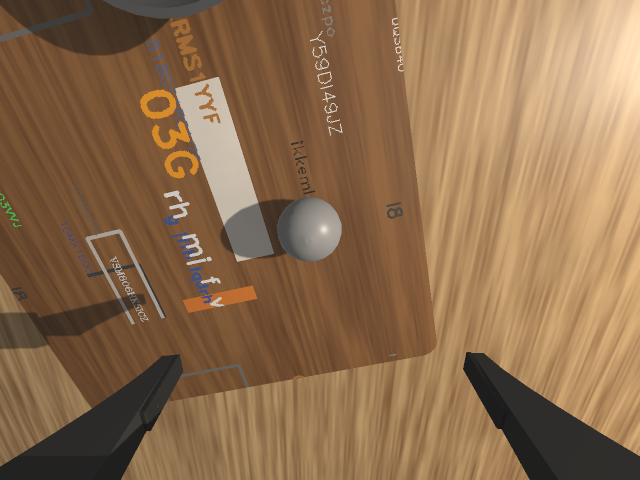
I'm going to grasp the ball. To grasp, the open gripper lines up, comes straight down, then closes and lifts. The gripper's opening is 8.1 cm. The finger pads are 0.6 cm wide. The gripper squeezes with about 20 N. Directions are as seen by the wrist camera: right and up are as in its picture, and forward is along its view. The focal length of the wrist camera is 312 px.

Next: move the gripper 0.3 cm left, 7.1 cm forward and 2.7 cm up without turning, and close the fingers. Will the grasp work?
No.

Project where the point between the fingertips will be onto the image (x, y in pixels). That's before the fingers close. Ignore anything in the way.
(314, 254)

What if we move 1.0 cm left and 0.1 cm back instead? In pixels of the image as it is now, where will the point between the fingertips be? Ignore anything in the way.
(288, 362)

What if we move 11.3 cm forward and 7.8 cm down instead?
(321, 414)

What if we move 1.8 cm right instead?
(387, 361)

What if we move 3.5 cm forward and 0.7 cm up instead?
(322, 309)

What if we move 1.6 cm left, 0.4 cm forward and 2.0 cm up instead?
(269, 289)

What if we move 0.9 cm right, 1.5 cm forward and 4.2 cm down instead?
(348, 470)
